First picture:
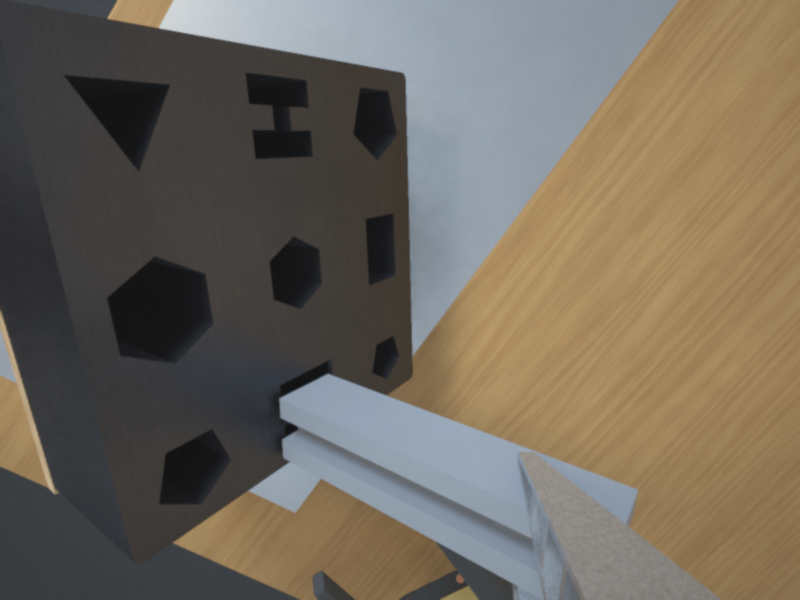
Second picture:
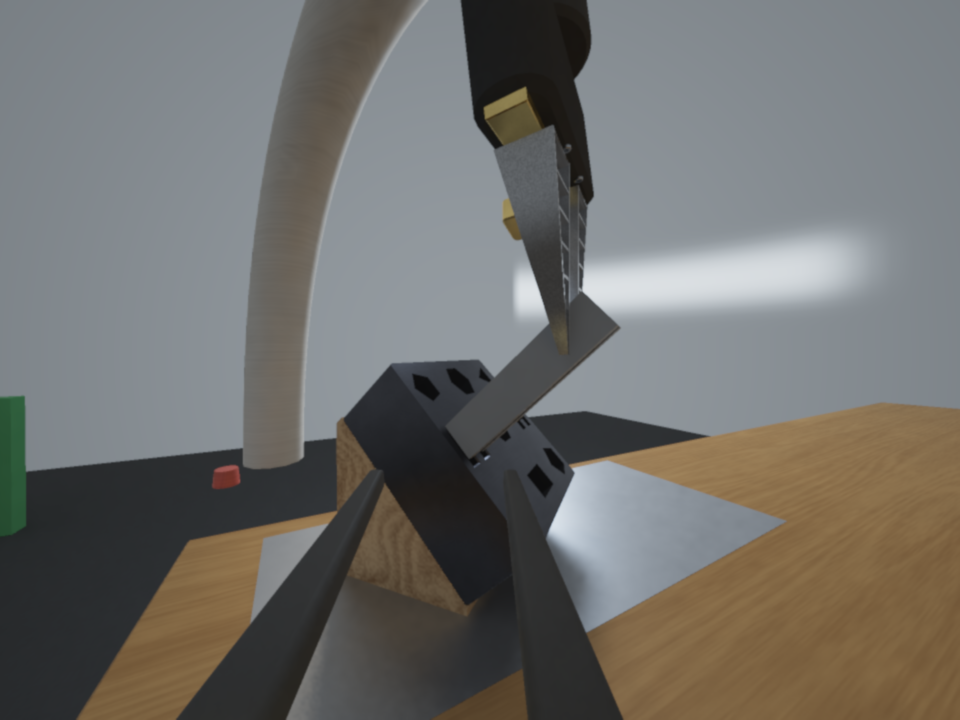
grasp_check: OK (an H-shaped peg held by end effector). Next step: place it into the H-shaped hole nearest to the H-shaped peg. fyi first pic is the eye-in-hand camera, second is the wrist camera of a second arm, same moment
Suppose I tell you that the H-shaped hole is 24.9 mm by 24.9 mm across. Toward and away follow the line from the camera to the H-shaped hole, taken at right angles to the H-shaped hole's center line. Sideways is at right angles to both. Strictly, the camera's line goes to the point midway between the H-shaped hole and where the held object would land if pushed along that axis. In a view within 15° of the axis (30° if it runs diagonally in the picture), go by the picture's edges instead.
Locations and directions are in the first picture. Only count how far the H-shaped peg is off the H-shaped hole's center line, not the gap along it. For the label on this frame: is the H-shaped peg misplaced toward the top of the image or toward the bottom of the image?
Bottom
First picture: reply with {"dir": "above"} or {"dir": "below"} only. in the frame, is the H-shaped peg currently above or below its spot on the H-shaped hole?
{"dir": "below"}
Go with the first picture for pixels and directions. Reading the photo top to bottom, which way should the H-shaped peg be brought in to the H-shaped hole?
Toward the top
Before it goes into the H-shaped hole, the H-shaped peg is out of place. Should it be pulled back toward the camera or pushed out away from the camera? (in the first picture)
Pushed out
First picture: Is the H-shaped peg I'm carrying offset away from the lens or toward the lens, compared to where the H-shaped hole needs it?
It's offset toward the lens.
